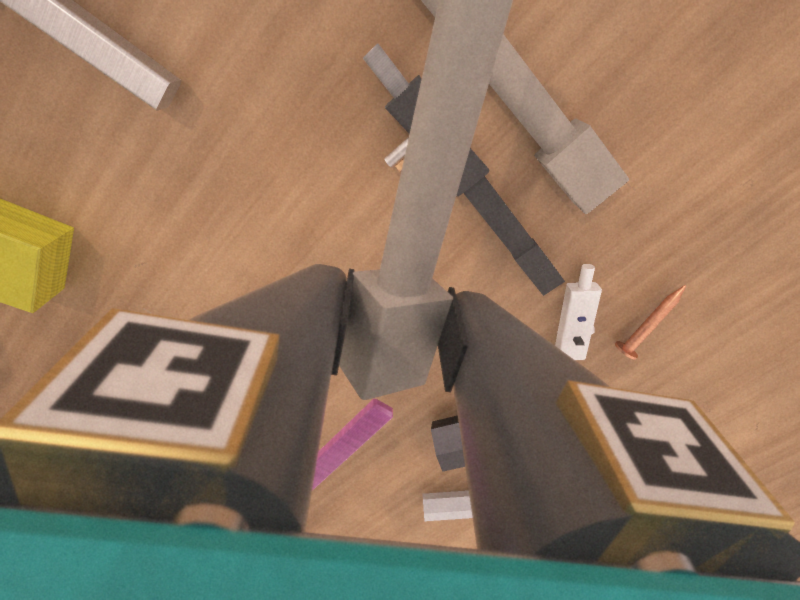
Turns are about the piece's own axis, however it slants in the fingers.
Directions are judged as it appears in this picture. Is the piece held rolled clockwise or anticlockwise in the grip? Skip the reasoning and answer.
anticlockwise
